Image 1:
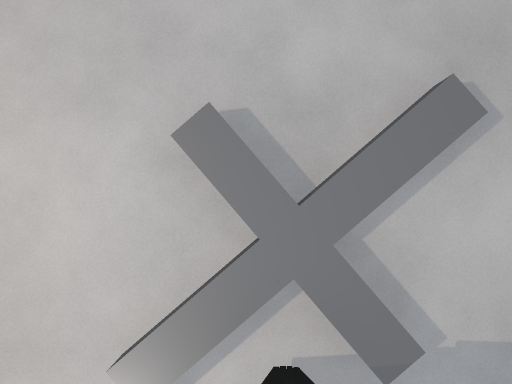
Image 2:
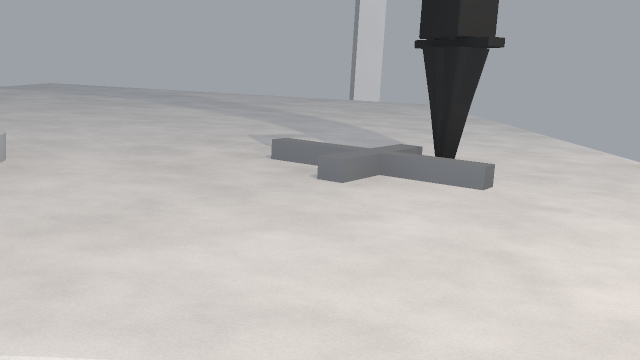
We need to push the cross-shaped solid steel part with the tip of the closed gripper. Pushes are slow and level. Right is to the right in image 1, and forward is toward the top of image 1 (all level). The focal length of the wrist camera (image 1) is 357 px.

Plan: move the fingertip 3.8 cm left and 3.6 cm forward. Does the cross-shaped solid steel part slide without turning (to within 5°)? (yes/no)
no
